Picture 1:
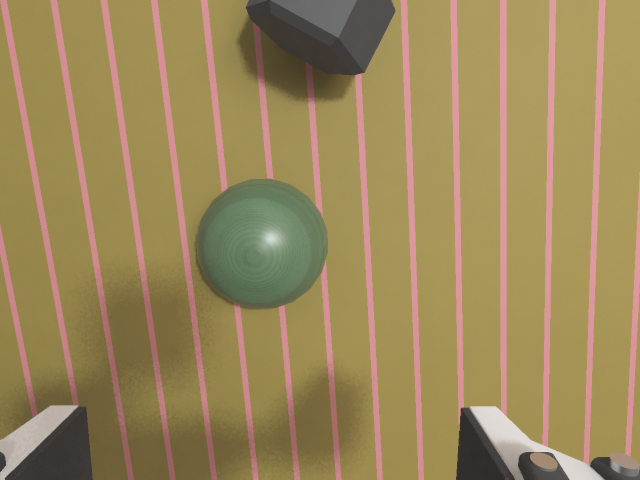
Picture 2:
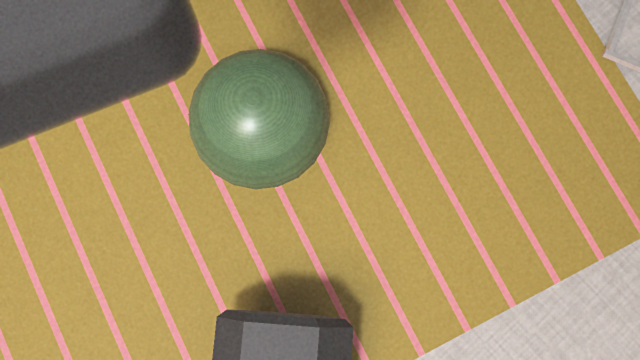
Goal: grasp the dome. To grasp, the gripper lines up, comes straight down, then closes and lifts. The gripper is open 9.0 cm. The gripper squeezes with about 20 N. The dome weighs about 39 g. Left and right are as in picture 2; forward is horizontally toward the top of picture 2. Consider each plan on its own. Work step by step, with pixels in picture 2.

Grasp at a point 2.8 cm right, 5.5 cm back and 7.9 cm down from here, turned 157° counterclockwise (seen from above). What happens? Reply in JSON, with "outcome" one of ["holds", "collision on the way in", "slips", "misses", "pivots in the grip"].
Open fingertips: (141, 174) and (367, 176)
Their height above the table: 2.7 cm
Way in: clear.
Between the pads: nothing. They close 0.2 cm short of it.
Answer: {"outcome": "misses"}

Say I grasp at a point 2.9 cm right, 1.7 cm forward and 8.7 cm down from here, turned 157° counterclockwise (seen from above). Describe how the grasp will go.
Open fingertips: (157, 14) and (364, 16)
Their height above the table: 1.9 cm
Way in: clear.
Between the pads: nothing. They close 0.6 cm to the side of it.
Answer: The fingers miss it, and close on air.
